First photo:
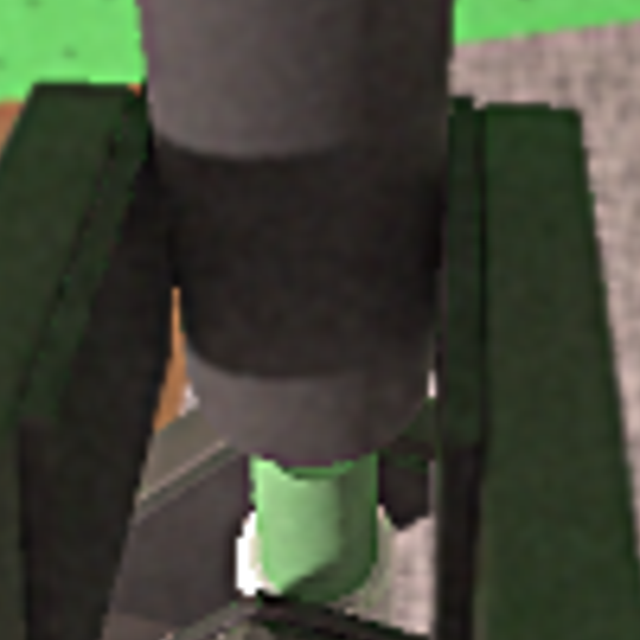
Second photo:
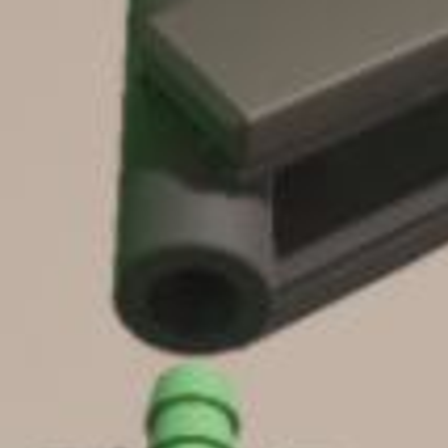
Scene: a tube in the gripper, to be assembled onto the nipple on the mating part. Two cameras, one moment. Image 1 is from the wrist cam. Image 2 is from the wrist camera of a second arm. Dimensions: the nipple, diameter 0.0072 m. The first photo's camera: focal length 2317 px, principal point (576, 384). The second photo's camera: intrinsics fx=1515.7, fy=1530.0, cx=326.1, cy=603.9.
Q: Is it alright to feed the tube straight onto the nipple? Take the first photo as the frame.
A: Yes. It's lined up and straight, so slide it straight on.

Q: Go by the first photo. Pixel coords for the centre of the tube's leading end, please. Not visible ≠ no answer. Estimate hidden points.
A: (311, 359)

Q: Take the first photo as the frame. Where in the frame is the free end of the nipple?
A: (314, 436)

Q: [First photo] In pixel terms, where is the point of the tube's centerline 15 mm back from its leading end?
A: (305, 202)

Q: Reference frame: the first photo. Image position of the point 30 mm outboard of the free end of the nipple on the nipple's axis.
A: (301, 124)

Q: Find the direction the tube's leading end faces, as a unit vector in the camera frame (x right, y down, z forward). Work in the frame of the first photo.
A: [-0.08, 0.48, 0.88]

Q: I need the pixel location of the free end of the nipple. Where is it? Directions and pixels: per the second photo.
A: (192, 388)

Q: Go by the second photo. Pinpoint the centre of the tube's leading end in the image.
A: (193, 304)

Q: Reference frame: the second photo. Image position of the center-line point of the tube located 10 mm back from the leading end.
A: (194, 214)

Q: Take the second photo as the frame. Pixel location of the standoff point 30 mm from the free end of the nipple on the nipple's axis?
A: (195, 122)

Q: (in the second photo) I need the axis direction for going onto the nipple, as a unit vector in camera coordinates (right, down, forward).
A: [0.04, 0.84, -0.55]

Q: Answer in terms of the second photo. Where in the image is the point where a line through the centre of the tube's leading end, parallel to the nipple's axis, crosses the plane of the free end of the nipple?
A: (192, 388)

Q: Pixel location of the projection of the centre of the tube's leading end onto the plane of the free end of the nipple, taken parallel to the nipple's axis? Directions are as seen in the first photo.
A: (314, 436)
